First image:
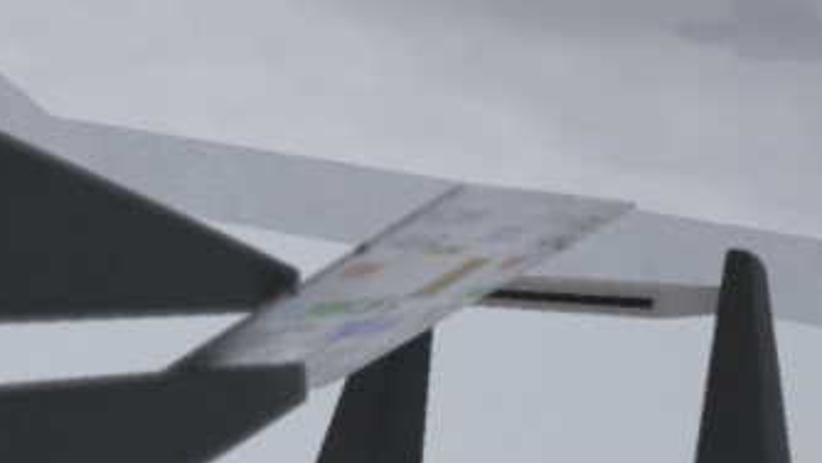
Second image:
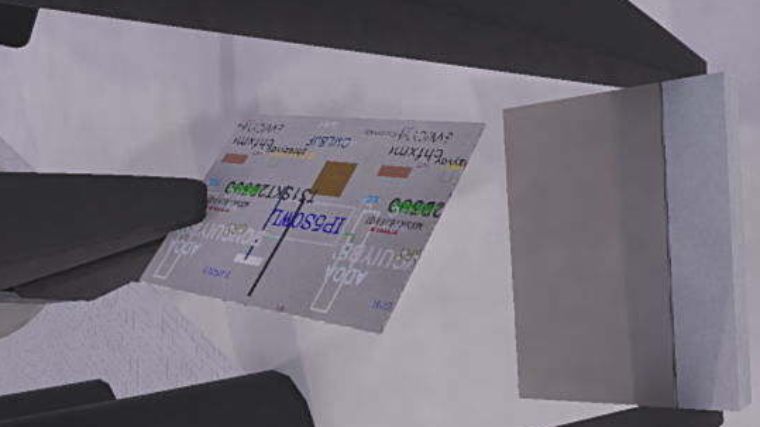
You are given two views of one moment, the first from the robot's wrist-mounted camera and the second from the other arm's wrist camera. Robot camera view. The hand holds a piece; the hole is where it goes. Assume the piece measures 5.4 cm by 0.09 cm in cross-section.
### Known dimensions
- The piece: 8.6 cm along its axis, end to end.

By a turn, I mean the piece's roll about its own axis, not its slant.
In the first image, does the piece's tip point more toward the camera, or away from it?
Away
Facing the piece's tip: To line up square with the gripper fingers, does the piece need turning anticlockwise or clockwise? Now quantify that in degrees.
Anticlockwise, 26 degrees
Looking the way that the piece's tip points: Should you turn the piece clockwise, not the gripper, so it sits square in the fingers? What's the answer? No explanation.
Yes
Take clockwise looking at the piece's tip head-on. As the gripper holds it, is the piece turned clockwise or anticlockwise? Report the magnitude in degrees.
Clockwise, 26 degrees
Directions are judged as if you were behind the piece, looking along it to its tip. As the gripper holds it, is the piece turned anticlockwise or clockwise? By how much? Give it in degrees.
Anticlockwise, 26 degrees
